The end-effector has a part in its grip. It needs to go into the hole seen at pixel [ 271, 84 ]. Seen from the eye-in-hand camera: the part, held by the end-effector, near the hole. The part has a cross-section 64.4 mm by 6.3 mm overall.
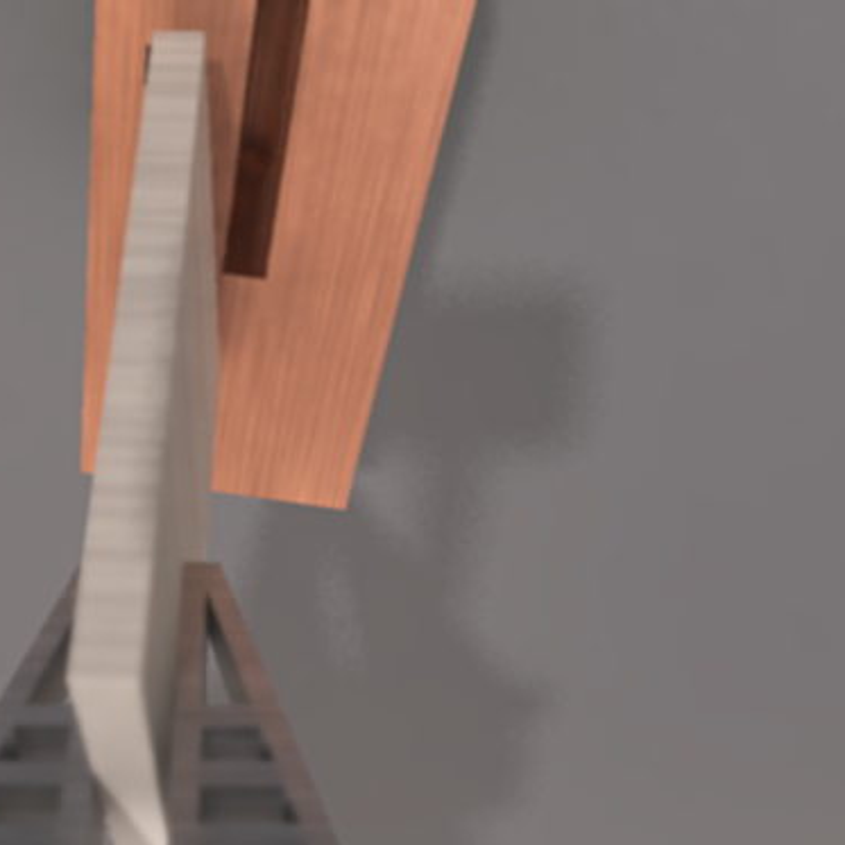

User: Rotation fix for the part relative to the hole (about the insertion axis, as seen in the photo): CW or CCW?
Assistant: CW
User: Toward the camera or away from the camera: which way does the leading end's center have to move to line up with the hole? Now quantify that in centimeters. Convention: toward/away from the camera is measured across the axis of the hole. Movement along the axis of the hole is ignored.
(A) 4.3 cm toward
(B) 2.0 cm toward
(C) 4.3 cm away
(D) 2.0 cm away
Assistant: B
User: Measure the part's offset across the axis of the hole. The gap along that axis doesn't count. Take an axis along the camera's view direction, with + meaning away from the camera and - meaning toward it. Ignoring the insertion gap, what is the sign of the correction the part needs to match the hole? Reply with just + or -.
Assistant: -
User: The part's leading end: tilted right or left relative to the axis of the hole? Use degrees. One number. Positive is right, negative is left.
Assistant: -3.5
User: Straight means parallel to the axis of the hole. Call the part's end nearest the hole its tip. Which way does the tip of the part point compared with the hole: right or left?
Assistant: Left
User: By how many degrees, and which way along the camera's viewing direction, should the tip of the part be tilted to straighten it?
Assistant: 8.5° away from the camera
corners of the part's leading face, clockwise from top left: (153, 30), (204, 31), (219, 372), (181, 371)
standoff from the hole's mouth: 0.7 cm
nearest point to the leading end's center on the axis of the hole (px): (267, 112)
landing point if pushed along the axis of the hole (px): (197, 197)
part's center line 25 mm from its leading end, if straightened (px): (170, 337)
